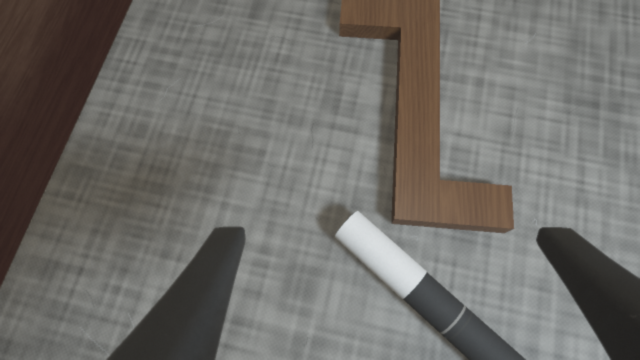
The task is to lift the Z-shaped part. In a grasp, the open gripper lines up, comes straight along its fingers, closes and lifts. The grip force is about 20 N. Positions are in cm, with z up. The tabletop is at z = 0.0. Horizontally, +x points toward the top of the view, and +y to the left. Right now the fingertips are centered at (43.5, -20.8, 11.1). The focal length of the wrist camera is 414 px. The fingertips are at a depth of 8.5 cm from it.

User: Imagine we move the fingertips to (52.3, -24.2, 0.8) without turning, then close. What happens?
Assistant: It's held firmly, and lifts cleanly.

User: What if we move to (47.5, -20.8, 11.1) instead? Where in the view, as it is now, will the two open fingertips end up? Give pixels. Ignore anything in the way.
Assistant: (254, 67) and (508, 65)

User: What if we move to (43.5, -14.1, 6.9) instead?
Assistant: (55, 261) and (249, 262)

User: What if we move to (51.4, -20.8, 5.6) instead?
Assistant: (283, 61) and (436, 60)
